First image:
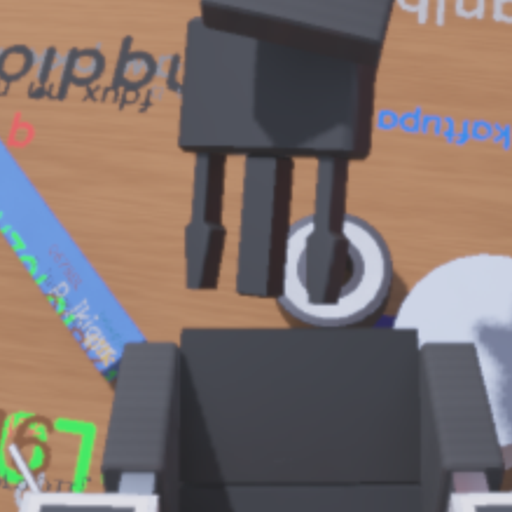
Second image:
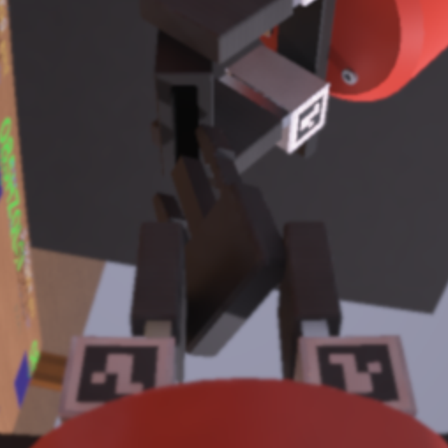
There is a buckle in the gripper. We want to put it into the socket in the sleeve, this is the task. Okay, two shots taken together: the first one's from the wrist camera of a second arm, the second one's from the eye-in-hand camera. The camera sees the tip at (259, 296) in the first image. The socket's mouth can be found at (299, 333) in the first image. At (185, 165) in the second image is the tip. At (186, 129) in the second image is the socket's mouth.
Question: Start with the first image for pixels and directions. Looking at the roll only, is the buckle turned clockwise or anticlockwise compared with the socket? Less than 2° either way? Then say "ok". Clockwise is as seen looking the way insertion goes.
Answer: Clockwise

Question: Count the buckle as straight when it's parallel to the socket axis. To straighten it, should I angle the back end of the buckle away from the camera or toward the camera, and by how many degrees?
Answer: Away from the camera, 15 degrees

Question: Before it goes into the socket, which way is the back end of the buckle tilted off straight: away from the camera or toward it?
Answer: The back end is tilted 15° toward the camera.

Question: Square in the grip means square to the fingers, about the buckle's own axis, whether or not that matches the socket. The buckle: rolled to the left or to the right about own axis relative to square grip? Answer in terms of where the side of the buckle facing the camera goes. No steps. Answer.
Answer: Left
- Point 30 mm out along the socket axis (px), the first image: (297, 149)
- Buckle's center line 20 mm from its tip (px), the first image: (269, 168)
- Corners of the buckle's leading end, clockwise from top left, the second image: (201, 123), (221, 128), (171, 204), (151, 200)
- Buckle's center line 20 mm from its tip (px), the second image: (207, 226)
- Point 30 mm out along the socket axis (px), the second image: (182, 232)
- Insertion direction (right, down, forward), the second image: [0.03, -0.77, 0.63]
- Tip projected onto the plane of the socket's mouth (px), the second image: (185, 147)
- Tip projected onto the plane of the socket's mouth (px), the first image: (259, 333)
